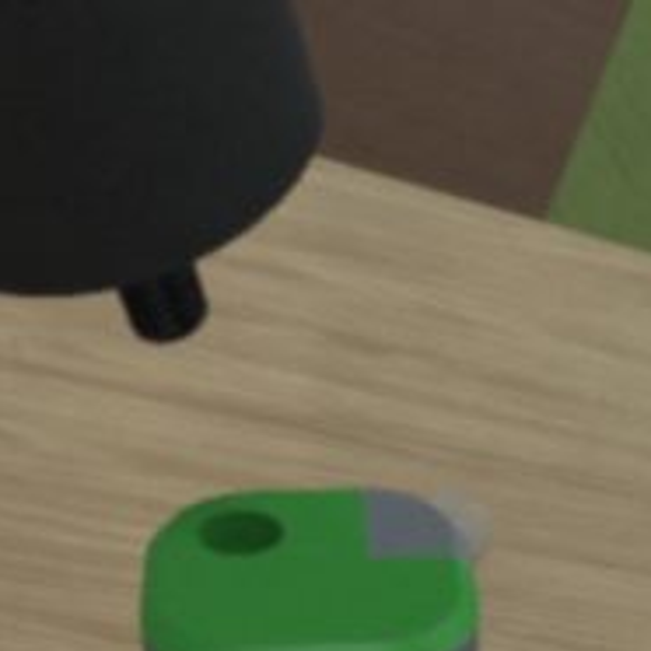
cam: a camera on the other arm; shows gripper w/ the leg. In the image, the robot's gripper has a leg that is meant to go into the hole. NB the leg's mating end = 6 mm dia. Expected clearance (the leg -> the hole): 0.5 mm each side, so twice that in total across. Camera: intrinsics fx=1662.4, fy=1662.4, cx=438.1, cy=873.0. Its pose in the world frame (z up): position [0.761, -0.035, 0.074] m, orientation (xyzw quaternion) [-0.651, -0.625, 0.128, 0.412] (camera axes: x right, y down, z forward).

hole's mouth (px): [240, 532]
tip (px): [170, 318]
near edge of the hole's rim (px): [242, 555]
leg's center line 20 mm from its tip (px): [77, 60]
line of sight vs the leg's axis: 53°
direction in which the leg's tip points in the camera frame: [0.15, 0.52, 0.84]
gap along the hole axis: 19.7 mm
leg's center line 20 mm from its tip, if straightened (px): [142, 15]
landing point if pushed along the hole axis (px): [192, 555]

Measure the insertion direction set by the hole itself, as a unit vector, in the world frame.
[0.06, 0.32, -0.94]

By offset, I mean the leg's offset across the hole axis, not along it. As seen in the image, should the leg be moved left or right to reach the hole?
Right

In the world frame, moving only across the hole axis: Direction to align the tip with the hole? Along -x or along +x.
-x

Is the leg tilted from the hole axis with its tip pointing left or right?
right

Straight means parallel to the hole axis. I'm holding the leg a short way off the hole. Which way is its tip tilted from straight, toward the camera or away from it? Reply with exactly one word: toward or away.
away

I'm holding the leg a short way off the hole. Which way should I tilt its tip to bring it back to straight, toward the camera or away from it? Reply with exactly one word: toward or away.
toward

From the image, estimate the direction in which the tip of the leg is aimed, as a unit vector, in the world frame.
[-0.18, 0.52, -0.83]

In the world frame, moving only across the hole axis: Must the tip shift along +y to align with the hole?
yes

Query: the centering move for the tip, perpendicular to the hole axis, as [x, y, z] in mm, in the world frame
[-3.0, 4.0, 1.2]

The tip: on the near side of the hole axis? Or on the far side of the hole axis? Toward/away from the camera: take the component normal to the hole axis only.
near side

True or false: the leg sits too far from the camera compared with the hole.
False
